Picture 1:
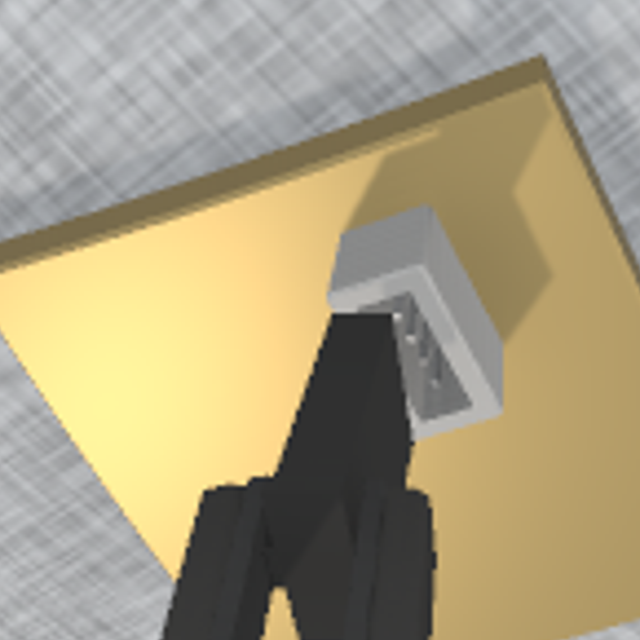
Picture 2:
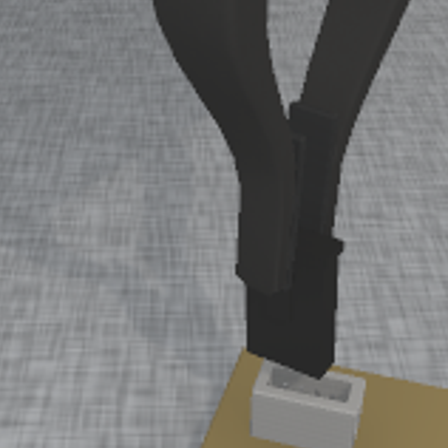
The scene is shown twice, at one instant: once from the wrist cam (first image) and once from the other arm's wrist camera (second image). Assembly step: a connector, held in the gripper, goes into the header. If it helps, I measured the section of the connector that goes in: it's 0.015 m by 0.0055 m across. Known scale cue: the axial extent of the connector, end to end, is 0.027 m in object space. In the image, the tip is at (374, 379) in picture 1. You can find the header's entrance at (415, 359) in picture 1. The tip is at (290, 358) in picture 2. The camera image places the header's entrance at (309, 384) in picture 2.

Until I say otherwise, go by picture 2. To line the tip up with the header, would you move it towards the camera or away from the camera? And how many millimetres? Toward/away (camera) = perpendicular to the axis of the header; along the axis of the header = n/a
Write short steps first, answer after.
Picture 2: tip at (290, 358), header at (309, 384)
Picture 1: tip at (374, 379), header at (415, 359)
Let g be the gap along the axis, d the offset away from picture 2's camera, and s the offset to the right in picture 2
s ≈ -4.0 mm
In picture 2 it looks 4.2 mm out along the axis: 0.74 g + 0.67 d + 0.01 s = 4.2
In picture 1 it looks 2.4 mm out along the axis: 0.6 g - 0.49 d + 0.63 s = 2.4
Solving: g = 7.0 mm, d = -1.4 mm
=> 1.4 mm away
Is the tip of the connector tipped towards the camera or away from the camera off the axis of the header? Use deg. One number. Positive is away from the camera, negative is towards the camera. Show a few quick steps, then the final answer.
If it were straight, the connector would be seen about 49° from end-on
It's seen about 48° from end-on
Its tail end leans 49 - 48 = 1° towards the camera, so its tip points away from the camera
=> +1
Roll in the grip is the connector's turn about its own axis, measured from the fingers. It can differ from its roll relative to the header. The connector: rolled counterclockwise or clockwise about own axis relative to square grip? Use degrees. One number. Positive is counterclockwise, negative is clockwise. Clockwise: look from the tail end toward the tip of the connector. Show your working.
Across its tip, its midline runs from (254, 344) to (327, 372)
Square in the fingers, that would run from (256, 343) to (325, 374)
So it's rolled about 4° counterclockwise
=> +4
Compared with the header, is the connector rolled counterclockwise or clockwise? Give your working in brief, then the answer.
Across its tip, its midline runs from (254, 344) to (327, 372)
Matched to the header, that would run from (250, 351) to (331, 364)
So it's rolled about 16° clockwise
=> Clockwise
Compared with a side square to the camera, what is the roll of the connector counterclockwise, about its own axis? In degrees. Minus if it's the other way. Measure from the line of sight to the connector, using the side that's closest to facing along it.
-29
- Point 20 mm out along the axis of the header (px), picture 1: (400, 493)
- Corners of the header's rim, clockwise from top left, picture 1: (355, 308), (410, 291), (474, 406), (421, 422)
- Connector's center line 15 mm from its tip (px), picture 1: (346, 478)
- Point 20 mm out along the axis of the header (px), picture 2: (319, 299)
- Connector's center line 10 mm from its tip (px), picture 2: (290, 316)
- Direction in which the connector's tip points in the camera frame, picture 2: [0.08, 0.76, 0.64]
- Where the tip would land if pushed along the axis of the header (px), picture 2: (287, 386)
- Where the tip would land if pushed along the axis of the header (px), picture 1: (380, 336)
